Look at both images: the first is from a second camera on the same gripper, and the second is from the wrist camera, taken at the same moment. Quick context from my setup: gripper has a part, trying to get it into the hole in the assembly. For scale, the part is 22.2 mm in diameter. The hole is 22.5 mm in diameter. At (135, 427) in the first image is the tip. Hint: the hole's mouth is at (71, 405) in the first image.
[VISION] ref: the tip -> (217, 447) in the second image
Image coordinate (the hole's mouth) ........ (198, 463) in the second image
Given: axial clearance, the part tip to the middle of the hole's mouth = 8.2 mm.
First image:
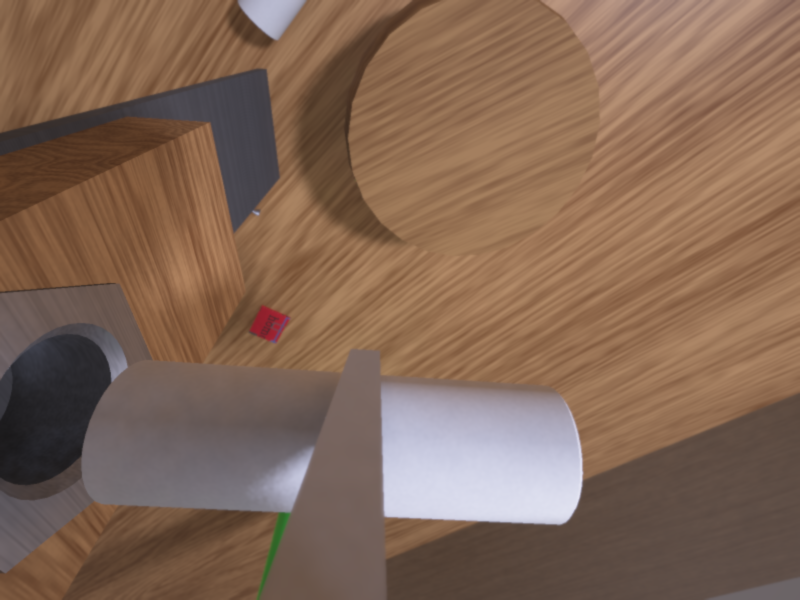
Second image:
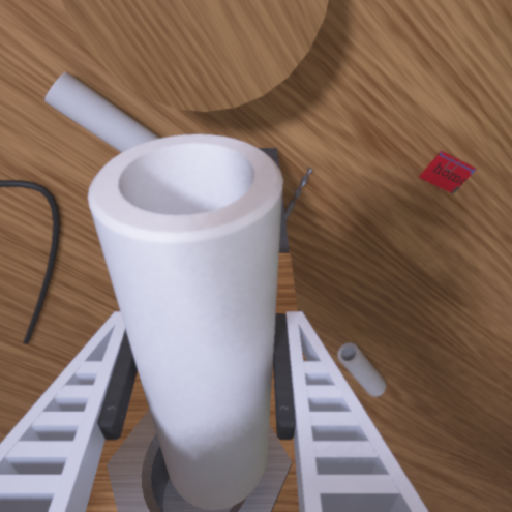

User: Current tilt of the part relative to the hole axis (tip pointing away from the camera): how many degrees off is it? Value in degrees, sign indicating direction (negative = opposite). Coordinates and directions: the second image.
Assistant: 1
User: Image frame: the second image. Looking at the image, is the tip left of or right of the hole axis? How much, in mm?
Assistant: Right, 4.7 mm
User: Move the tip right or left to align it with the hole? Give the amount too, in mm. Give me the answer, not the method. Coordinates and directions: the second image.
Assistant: Left, 4.7 mm
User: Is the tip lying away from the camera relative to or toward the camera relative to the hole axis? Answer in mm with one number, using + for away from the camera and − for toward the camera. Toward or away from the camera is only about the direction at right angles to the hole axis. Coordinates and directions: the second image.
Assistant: -1.6
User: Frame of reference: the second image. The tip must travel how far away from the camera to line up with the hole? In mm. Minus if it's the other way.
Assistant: 1.6
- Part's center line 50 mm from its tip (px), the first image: (433, 444)
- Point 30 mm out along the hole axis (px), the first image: (263, 412)
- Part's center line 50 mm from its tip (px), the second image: (200, 294)
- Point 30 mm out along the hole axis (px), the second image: (182, 394)
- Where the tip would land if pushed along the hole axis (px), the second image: (220, 463)
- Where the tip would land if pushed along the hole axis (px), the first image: (84, 426)
